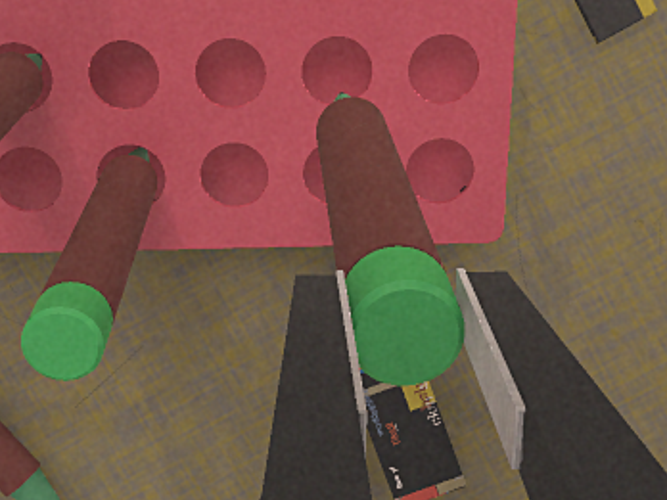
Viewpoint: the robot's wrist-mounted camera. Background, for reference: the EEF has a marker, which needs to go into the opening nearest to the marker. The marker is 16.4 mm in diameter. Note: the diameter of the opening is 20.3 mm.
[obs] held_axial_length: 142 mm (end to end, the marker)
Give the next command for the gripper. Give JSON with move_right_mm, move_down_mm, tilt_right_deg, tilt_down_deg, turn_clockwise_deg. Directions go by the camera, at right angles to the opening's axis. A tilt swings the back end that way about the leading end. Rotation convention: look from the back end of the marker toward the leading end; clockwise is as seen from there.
{"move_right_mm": 0.3, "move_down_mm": -1.1, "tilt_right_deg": 0, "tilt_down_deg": 0, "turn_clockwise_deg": 0}
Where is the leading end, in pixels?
(341, 95)
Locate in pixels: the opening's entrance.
(337, 71)
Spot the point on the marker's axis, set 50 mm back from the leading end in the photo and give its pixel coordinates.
(355, 148)
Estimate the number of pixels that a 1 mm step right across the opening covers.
3.5
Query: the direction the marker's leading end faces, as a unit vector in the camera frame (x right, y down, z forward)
[-0.02, -0.36, 0.93]
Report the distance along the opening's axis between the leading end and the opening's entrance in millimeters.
Can't tell exactly when looking along the axis: roughly 1 to 32 mm. A look from the side would help.
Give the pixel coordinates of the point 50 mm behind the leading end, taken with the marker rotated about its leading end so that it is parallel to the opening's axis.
(355, 147)
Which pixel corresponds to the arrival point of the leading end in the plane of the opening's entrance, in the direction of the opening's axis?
(336, 75)
